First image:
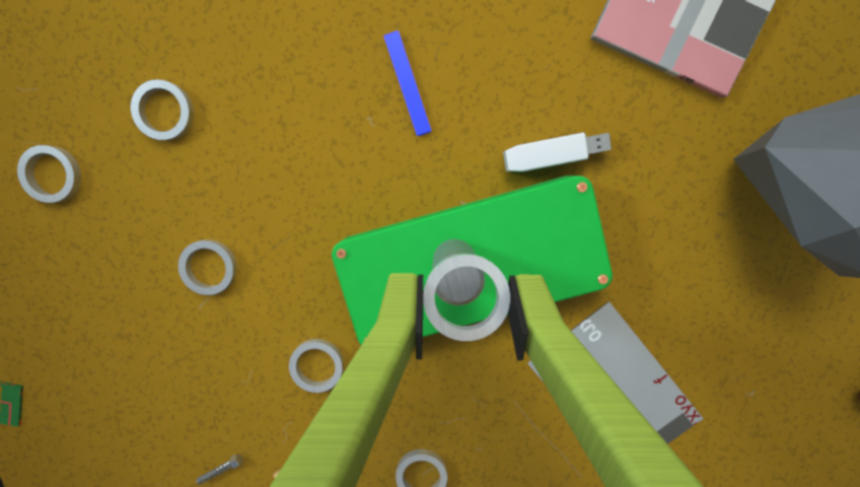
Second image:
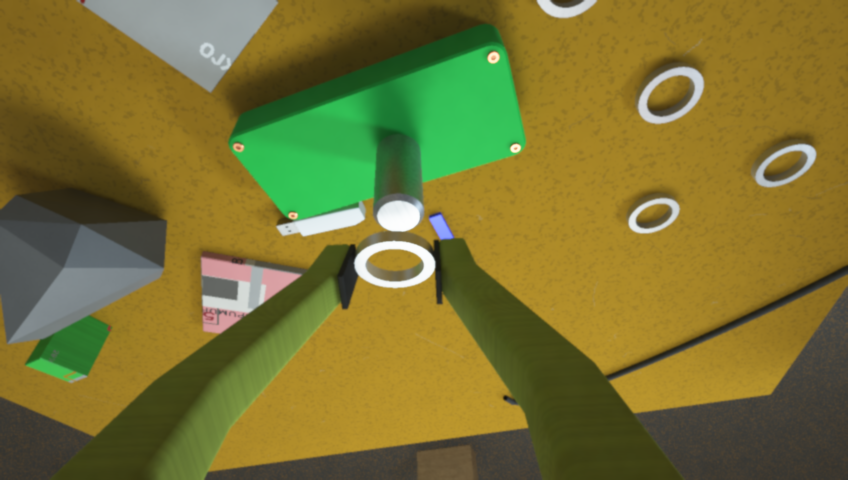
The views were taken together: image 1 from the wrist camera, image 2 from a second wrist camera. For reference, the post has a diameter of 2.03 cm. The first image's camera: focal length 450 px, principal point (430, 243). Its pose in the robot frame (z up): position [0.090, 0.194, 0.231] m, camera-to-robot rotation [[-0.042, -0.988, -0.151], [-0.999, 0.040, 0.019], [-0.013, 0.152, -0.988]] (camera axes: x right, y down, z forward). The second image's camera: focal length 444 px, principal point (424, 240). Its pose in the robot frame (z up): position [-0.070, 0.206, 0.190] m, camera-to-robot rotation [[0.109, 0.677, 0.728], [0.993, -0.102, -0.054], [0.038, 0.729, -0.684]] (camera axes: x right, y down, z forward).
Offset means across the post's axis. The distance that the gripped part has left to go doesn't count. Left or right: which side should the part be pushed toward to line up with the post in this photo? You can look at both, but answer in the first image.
left
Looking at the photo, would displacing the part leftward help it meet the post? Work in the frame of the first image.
Yes
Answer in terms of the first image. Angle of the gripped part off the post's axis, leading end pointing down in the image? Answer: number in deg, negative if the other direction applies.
5
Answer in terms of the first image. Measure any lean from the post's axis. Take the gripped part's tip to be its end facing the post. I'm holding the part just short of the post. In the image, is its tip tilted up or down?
Down
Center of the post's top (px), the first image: (458, 281)
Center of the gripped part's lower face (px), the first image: (465, 295)
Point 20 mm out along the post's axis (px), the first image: (461, 295)
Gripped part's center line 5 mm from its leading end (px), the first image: (466, 298)
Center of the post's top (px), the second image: (398, 216)
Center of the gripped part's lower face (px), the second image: (395, 254)
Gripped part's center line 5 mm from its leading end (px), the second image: (394, 265)
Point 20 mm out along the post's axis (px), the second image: (398, 254)
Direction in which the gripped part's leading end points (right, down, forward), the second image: [-0.03, -0.79, 0.61]
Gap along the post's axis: 19.9 mm
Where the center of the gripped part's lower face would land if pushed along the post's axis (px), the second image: (395, 216)
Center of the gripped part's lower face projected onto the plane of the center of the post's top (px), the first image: (462, 281)
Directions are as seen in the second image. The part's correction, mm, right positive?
1.2 mm
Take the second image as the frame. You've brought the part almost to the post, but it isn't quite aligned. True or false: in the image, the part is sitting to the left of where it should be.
True
